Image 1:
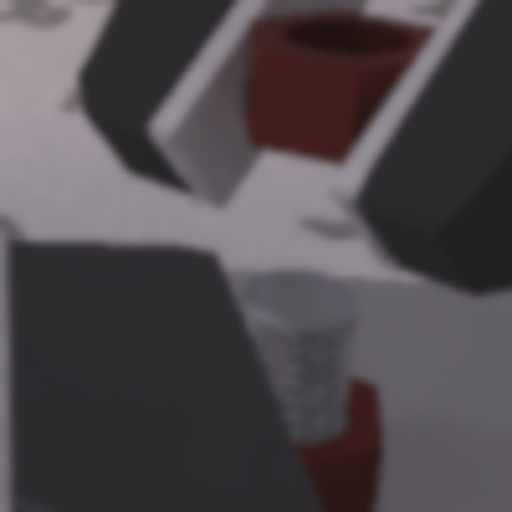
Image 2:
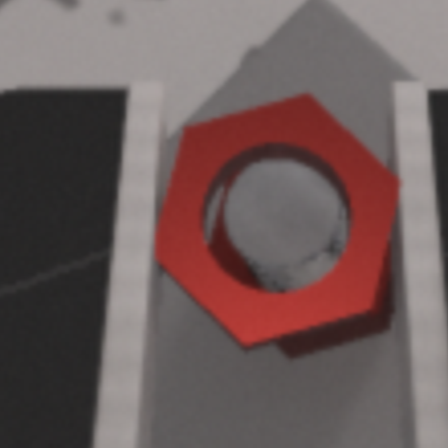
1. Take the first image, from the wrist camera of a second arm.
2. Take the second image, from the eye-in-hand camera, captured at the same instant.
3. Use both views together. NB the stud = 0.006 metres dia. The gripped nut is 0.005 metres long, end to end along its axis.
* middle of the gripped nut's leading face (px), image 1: (341, 136)
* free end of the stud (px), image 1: (300, 295)
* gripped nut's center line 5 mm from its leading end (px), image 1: (348, 39)
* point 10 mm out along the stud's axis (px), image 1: (320, 119)
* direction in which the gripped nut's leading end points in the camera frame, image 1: [-0.03, 0.96, 0.29]
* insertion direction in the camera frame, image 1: [-0.05, 0.88, 0.47]
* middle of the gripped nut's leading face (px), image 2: (276, 230)
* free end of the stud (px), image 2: (282, 208)
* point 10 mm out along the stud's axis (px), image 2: (247, 154)
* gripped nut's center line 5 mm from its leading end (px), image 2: (276, 217)
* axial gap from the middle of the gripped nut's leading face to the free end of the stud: 7.7 mm
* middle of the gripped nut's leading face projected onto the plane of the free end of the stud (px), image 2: (302, 267)
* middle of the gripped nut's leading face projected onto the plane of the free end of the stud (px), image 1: (325, 269)

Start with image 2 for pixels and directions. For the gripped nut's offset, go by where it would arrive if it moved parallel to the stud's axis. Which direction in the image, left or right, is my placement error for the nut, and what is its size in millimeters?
Right, 0.9 mm

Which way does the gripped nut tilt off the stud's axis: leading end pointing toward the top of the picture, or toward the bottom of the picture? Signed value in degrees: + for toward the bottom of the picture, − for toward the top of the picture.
-7

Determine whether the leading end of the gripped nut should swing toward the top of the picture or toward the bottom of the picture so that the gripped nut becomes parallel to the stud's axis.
down

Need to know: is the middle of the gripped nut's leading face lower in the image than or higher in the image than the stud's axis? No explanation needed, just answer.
lower

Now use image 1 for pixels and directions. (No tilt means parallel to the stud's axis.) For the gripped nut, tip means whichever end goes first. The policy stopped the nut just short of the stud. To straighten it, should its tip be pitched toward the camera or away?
Its tip should be pitched away from the camera.

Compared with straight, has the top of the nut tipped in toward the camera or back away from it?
It has tipped 11 degrees back away from the camera.
